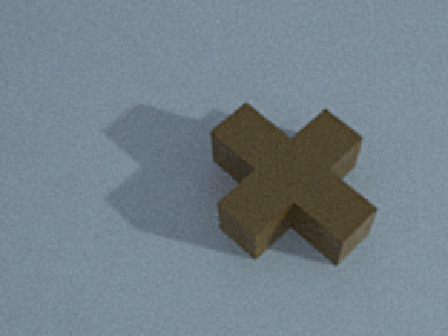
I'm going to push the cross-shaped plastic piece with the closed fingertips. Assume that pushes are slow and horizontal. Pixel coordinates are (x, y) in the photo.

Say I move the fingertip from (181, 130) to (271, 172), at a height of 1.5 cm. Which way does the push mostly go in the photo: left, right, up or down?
right

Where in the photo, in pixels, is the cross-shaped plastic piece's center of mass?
(290, 183)

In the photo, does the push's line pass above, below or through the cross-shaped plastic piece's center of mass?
Through it

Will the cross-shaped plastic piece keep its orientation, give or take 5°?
Yes.
